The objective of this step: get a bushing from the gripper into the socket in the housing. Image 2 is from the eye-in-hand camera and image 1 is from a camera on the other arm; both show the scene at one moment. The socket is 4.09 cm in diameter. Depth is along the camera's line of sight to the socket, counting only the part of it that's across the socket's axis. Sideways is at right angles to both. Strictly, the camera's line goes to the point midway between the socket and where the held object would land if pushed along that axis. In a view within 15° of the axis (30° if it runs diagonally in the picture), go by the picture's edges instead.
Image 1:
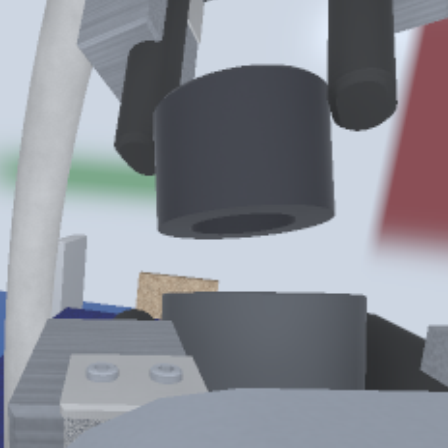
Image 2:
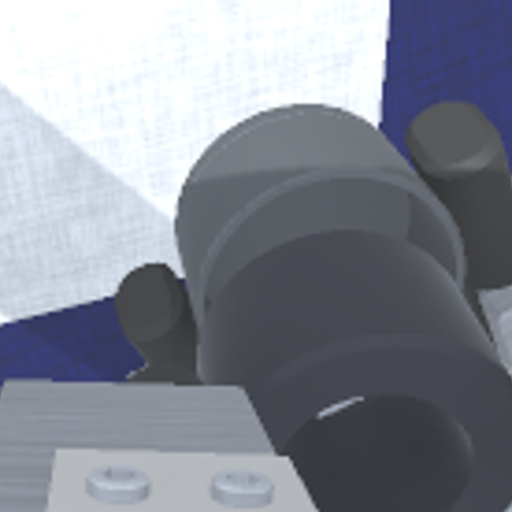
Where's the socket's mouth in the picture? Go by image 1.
(258, 294)
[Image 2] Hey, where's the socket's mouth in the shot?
(329, 295)
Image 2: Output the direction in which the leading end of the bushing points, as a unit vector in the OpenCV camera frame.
[0.03, -0.56, 0.83]
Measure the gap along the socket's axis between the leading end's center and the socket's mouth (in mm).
16.4
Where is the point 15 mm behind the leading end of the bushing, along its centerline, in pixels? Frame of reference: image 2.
(350, 410)
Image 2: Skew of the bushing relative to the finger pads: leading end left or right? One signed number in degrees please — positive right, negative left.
0
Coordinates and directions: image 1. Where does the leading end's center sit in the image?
(242, 224)
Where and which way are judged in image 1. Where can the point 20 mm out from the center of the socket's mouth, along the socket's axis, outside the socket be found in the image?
(259, 207)
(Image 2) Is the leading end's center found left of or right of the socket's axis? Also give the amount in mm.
3.5 mm left
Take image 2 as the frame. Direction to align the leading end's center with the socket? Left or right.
Right
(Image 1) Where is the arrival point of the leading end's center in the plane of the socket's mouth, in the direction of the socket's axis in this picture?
(240, 294)
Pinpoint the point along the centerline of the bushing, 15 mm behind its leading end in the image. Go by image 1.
(239, 161)
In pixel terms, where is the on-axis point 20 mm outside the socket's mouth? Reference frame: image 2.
(363, 363)
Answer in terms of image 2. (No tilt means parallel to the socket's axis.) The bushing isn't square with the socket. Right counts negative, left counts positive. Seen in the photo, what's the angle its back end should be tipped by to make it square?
-3°
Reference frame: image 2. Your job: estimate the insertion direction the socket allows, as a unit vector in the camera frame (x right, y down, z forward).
[-0.03, -0.56, 0.83]
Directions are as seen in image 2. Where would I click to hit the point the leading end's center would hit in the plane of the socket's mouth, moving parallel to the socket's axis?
(305, 297)
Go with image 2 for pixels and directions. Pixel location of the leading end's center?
(329, 351)
